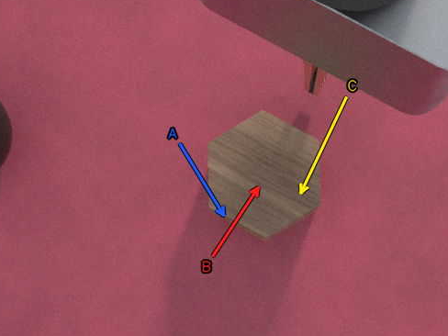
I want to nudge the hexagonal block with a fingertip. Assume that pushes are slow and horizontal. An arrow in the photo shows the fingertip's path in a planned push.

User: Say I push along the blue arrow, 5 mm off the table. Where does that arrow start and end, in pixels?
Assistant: From (180, 144) to (223, 215)

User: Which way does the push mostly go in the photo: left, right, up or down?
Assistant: down

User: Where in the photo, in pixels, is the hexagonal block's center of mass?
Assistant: (264, 178)

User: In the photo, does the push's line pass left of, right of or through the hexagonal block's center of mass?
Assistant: Left of it

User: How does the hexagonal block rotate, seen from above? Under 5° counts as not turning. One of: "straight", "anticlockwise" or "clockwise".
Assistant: anticlockwise
